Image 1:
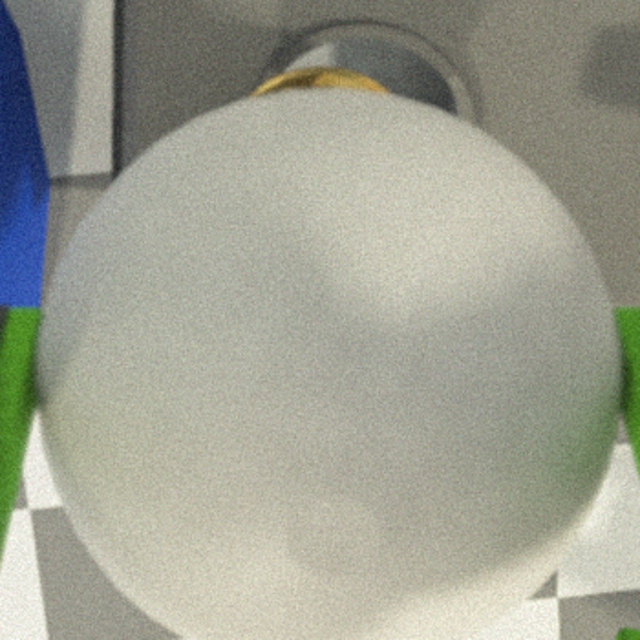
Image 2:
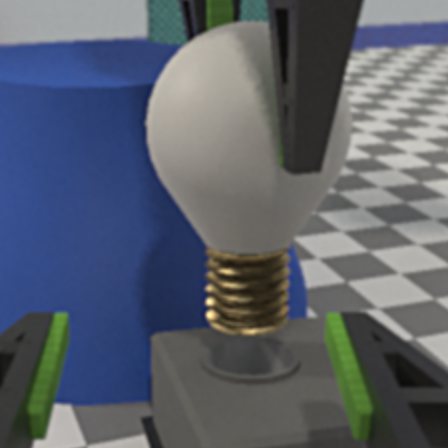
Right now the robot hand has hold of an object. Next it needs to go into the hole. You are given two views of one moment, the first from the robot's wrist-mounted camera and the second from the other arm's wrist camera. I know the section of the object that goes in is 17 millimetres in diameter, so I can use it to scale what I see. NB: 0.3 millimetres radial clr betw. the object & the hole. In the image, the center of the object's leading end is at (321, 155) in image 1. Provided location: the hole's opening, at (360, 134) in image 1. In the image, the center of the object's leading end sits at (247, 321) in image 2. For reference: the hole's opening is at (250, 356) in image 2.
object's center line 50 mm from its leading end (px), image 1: (330, 461)
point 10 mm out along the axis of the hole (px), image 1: (364, 178)
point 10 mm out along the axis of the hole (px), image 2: (250, 310)
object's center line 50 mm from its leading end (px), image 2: (249, 70)
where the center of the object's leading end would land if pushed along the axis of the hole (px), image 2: (247, 349)
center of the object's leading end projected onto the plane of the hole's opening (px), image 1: (320, 128)
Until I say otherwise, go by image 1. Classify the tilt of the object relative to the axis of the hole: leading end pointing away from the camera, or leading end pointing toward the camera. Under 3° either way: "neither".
neither
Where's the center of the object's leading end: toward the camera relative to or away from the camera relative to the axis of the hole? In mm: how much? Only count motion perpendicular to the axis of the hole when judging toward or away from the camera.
toward, 0.7 mm
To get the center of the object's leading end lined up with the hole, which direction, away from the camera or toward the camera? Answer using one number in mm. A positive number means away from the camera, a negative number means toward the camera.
0.7
